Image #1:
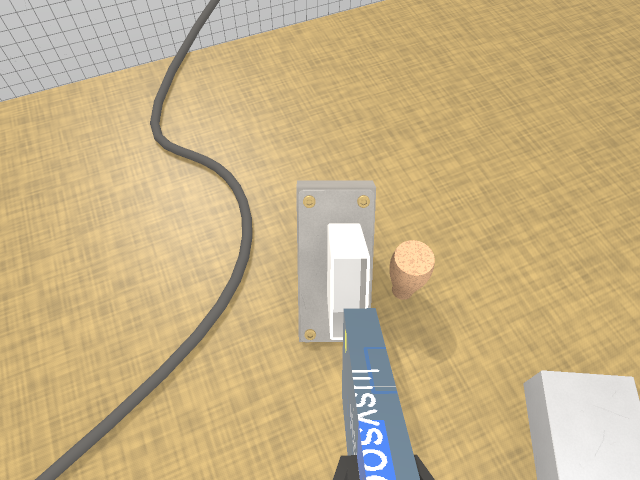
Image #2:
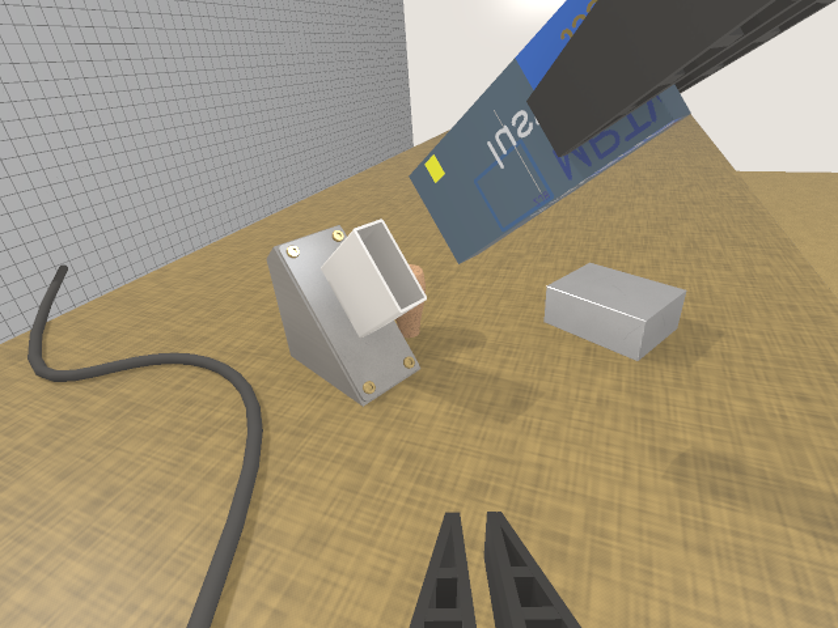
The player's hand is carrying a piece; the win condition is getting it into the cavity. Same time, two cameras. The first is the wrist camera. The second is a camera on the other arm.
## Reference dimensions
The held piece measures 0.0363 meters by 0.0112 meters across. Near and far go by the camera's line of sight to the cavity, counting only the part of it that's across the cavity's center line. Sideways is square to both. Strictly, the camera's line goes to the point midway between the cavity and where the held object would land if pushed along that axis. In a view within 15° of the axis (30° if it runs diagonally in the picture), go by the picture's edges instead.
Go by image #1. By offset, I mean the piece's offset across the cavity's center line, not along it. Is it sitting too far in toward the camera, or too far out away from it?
Too far in toward the camera
